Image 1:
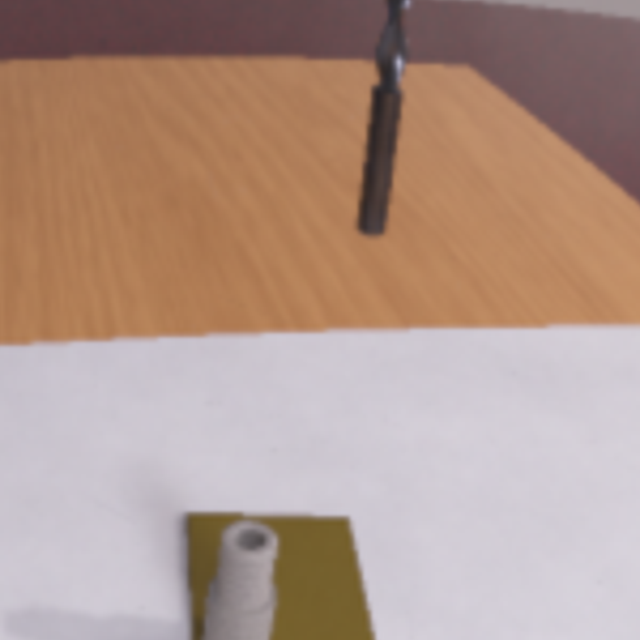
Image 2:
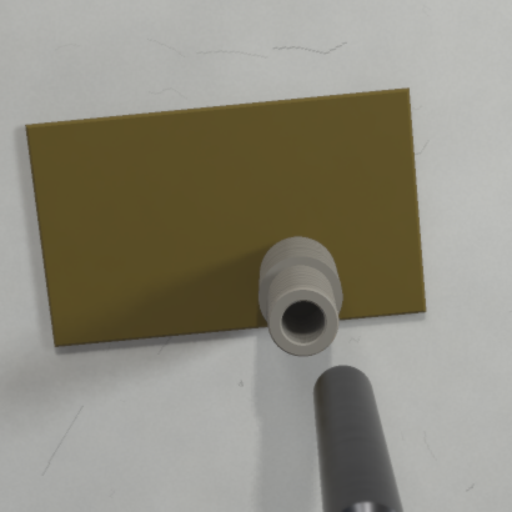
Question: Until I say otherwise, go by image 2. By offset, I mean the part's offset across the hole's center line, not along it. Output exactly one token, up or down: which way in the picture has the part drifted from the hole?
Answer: up

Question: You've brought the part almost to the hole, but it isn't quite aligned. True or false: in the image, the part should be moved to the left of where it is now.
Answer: True
